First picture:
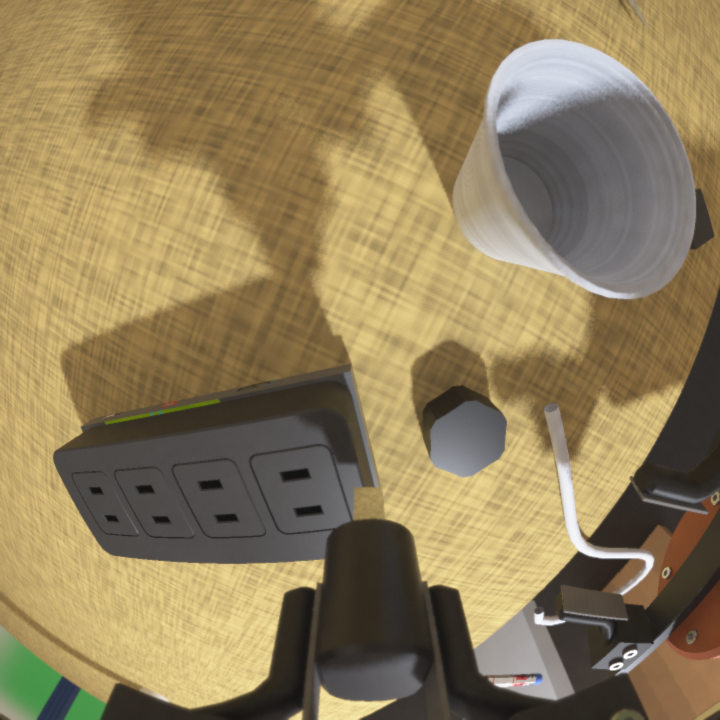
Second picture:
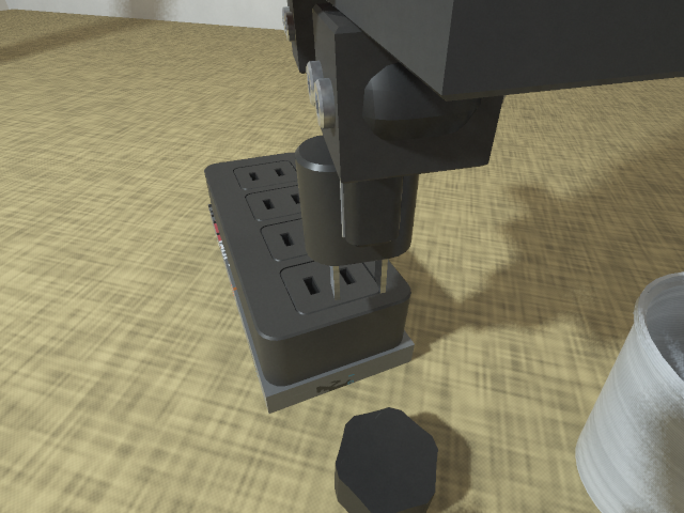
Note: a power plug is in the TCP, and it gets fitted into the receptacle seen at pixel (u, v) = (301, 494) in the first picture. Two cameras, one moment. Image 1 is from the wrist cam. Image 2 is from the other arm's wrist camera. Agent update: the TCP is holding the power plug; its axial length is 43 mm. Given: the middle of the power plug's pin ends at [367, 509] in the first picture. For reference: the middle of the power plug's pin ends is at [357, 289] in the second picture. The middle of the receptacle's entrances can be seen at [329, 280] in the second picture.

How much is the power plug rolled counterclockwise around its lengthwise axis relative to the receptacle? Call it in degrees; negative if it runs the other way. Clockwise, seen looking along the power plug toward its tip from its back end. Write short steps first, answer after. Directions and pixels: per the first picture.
Across its tip, its midline runs from [354, 509] to [381, 509]
Matched to the receptacle, that would run from [354, 511] to [380, 507]
So it's rolled about 13° clockwise
So: -13
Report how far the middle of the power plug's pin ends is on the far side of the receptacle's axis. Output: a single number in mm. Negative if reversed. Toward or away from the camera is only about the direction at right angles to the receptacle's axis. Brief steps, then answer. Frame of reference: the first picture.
The first picture: tip at [367, 509], receptacle at [301, 494]
The second picture: tip at [357, 289], receptacle at [329, 280]
Let g be the gap along the axis, d the offset away from the first picture's camera, and s the offset to the right in the first picture
s ≈ 17.1 mm
In the first picture it looks -0.4 mm out along the axis: 0.61 g + 0.78 d - 0.11 s = -0.4
In the second picture it looks 7.9 mm across the axis (right is positive): -1.0 d + 0.02 s = 7.9
Solving: g = 12.1 mm, d = -7.6 mm
So: -7.6
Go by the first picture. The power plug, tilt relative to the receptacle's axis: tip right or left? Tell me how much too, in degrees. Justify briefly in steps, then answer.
Tip at [367, 509]
30 mm back along its center line: [371, 618]
If it were straight, that would be at [368, 613]
The difference has a component of 4.7 px right
At about 5.88 px/mm, that's 4.7 / 5.88 = 0.8 mm
Its back end leans asin(0.8 / 30) = 2° that way, so its tip points left
So: 2 degrees left
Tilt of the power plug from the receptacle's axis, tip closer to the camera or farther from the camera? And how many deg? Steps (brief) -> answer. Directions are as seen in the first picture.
If it were straight, the power plug would be seen about 39° from end-on
It's seen about 42° from end-on
Its back end leans 42 - 39 = 3° farther from the camera, so its tip points closer to the camera
So: 3 degrees closer
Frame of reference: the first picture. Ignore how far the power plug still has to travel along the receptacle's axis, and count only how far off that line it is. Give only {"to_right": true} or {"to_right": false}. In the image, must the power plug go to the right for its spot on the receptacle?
{"to_right": false}
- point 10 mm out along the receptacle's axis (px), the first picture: [295, 516]
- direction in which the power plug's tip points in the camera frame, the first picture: [-0.01, -0.29, 0.96]
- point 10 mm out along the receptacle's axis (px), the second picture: [329, 257]
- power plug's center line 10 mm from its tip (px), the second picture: [358, 262]
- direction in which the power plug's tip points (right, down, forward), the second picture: [0.02, 0.76, 0.64]
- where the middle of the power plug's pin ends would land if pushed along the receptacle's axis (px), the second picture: [355, 318]
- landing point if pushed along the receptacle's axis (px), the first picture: [367, 481]
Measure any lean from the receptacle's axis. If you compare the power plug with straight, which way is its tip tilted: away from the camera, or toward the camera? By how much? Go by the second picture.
Away from the camera, 2 degrees
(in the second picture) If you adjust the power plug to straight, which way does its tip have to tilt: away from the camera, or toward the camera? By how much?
Toward the camera, 2 degrees
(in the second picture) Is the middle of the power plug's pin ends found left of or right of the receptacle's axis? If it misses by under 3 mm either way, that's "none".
right
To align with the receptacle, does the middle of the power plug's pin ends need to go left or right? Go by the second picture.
left
